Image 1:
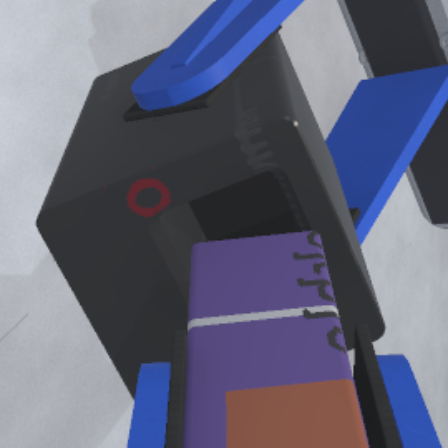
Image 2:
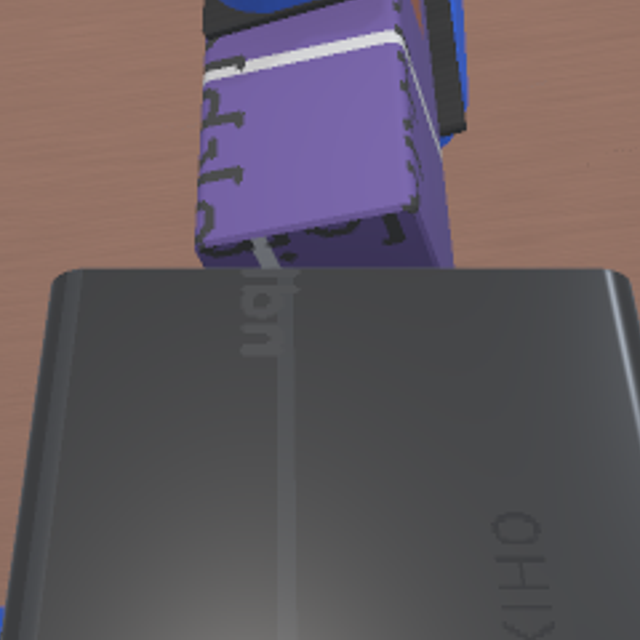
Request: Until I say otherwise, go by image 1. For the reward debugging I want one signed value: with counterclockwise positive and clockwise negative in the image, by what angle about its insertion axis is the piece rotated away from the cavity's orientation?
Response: -17°
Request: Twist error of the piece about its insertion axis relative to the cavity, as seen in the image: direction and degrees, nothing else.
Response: clockwise 17°
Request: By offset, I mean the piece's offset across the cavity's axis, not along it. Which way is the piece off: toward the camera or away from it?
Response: Away from the camera, 2.6 mm.
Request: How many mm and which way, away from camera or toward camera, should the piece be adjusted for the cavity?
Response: 2.6 mm toward the camera.
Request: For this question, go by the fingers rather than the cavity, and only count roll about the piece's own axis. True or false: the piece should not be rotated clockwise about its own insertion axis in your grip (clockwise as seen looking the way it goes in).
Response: False
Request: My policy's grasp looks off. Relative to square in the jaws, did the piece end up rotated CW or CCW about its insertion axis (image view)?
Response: CCW
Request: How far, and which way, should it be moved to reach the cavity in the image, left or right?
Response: 2.5 mm left
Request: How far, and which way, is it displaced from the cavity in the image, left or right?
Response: 2.5 mm right
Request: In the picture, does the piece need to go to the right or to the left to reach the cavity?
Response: It needs to go to the left.
